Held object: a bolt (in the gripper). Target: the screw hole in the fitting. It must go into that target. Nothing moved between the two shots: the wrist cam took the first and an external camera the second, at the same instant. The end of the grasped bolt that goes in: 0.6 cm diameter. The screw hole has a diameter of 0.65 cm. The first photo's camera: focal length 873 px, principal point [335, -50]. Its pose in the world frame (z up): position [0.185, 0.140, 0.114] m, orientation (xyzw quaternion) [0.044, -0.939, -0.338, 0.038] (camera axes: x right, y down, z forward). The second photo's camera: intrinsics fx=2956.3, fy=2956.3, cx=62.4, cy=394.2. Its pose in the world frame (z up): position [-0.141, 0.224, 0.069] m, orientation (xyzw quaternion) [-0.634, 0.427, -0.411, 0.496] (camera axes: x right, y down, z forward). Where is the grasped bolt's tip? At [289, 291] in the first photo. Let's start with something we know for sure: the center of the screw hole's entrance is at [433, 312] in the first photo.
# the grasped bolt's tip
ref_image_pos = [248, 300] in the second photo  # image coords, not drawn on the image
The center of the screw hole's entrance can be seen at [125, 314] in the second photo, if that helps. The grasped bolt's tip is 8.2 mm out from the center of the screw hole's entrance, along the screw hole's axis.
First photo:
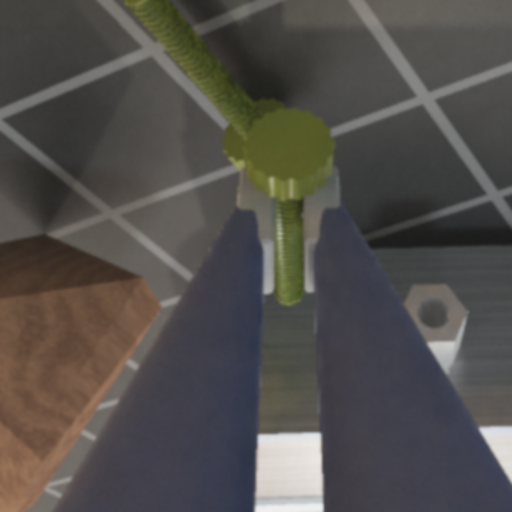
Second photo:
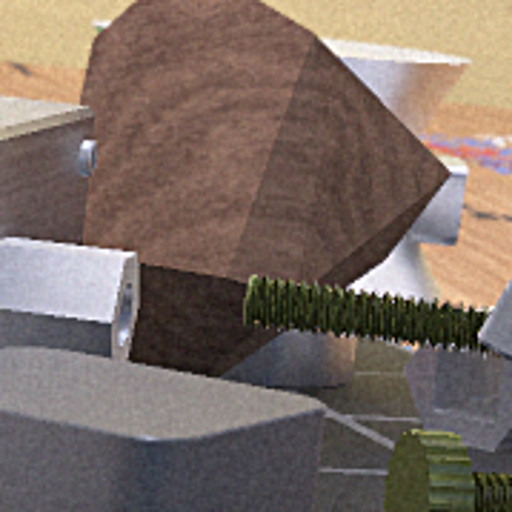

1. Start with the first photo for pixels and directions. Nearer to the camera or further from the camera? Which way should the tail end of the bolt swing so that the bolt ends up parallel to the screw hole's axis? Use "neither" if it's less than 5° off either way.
neither

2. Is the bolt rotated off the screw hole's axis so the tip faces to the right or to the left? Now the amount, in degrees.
0°

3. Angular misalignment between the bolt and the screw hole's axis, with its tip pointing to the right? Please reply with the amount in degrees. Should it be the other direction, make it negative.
0

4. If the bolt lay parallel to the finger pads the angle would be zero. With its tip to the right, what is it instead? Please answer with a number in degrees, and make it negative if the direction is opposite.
0

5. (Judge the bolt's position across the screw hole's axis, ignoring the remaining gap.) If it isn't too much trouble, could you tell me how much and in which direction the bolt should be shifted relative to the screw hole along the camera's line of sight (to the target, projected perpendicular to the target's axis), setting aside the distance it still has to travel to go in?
3.4 mm away from the camera

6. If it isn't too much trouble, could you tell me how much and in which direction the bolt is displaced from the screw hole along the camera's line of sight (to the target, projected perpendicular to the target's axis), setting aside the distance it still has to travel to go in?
3.4 mm toward the camera
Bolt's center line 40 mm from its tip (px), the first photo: [289, 162]
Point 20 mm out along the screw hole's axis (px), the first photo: [443, 257]
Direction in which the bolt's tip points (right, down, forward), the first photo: [-0.03, 0.77, 0.64]
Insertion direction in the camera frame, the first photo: [-0.02, 0.77, 0.64]
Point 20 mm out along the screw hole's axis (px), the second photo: [321, 339]
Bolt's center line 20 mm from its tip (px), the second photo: [430, 323]
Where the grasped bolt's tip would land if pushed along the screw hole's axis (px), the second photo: [175, 290]
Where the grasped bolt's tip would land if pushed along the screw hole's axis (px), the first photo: [289, 312]

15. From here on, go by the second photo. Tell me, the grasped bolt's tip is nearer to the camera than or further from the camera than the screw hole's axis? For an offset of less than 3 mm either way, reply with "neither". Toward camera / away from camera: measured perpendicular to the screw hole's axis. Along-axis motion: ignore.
Further
